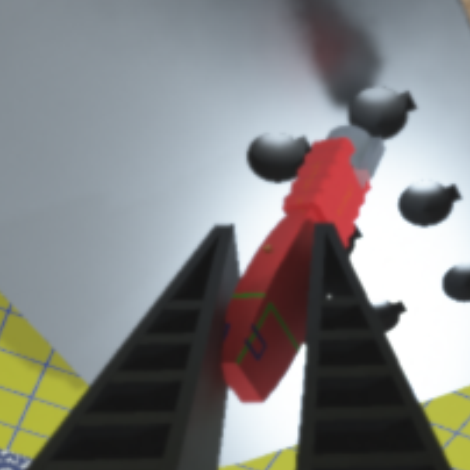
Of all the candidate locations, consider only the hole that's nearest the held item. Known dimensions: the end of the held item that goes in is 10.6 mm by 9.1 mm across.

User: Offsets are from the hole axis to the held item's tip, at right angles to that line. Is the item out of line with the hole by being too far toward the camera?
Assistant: No
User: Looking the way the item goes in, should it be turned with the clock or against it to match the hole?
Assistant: Against it
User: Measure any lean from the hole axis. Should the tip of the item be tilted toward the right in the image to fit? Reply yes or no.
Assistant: no
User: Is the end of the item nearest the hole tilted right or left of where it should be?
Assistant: right
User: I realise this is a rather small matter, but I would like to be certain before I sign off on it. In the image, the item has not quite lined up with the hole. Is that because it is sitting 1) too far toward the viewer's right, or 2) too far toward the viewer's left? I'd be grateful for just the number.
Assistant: 2
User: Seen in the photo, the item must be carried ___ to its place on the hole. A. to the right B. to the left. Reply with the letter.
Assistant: A
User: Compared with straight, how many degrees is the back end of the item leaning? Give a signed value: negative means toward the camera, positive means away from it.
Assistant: +10°
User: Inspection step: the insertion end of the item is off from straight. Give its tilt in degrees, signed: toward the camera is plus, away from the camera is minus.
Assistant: 10°
